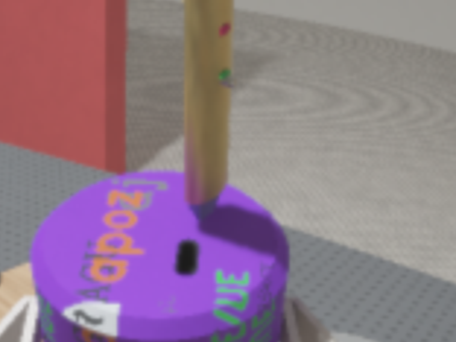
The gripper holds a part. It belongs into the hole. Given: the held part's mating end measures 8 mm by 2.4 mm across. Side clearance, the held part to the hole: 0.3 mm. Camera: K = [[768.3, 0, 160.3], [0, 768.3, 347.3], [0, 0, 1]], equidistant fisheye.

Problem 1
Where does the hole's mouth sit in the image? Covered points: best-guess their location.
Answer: (187, 257)

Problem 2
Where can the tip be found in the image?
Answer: (205, 213)

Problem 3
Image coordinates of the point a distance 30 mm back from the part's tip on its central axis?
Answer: (208, 52)

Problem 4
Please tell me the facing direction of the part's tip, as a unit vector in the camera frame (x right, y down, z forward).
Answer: [0.02, 0.69, 0.72]

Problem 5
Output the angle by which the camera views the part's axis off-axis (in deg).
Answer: 54°

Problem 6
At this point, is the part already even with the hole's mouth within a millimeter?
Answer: Yes

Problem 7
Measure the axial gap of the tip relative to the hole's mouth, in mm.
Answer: 0.2 mm

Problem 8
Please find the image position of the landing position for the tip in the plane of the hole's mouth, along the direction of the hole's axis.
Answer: (205, 214)

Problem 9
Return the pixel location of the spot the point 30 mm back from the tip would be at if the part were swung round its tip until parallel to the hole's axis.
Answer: (210, 54)

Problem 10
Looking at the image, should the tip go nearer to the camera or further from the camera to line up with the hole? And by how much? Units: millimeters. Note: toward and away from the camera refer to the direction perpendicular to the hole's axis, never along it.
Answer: Nearer, 11.5 mm

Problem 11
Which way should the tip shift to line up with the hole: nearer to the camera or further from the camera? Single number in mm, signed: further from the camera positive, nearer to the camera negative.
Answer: -11.5

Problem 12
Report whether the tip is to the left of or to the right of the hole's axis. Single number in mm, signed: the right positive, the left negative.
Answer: 2.7

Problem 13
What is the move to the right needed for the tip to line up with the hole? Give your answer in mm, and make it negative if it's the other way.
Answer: -2.7

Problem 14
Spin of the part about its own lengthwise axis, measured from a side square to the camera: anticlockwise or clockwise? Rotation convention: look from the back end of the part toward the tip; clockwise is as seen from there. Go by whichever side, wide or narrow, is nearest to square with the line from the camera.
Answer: Clockwise

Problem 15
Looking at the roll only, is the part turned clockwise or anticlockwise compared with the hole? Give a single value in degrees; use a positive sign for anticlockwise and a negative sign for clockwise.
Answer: -30

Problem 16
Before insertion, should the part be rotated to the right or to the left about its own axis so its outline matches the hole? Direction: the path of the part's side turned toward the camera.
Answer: Right

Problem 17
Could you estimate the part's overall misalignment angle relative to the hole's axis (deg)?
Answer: 1°
